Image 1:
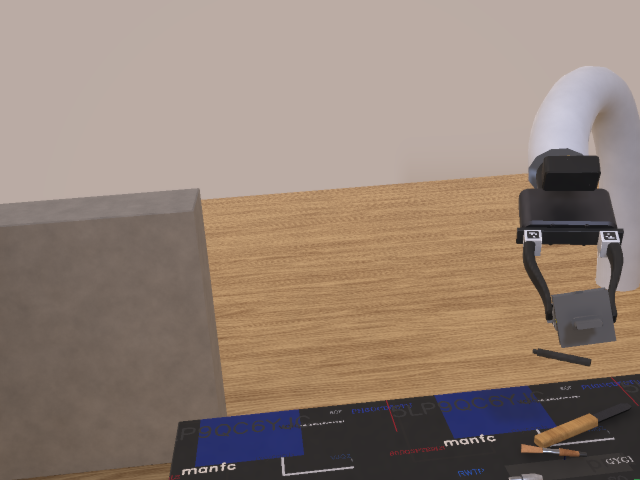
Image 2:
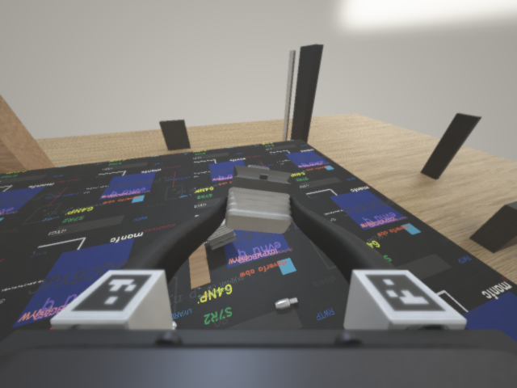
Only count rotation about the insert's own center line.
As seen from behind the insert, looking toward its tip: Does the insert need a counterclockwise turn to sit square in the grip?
yes
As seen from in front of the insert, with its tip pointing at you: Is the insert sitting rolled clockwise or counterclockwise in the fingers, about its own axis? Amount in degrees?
counterclockwise, 10.8 deg
